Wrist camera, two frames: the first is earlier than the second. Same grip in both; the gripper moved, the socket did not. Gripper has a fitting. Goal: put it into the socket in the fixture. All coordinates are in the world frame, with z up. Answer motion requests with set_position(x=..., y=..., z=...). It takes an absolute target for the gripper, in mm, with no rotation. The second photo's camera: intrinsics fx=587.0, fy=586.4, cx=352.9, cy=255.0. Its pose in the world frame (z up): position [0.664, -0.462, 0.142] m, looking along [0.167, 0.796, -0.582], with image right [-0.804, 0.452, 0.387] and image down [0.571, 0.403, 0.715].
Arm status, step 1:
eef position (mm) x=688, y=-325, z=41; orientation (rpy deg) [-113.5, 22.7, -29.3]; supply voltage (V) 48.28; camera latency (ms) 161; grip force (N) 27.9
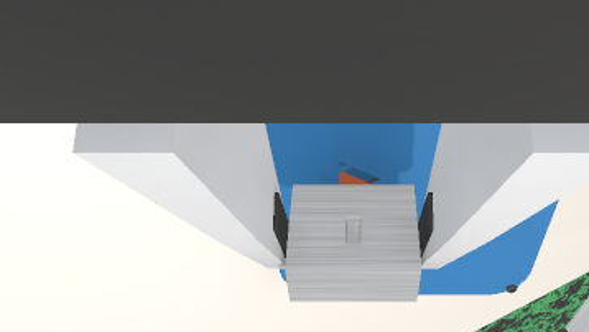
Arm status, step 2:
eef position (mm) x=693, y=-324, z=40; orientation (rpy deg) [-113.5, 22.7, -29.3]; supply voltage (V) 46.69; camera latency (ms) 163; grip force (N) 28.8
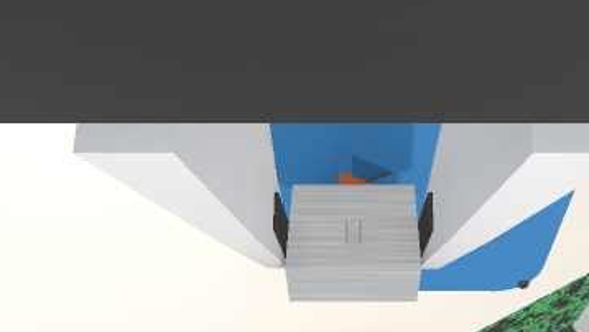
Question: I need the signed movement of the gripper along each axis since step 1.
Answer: x=5, y=1, z=-1
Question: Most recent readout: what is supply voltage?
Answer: 46.69 V
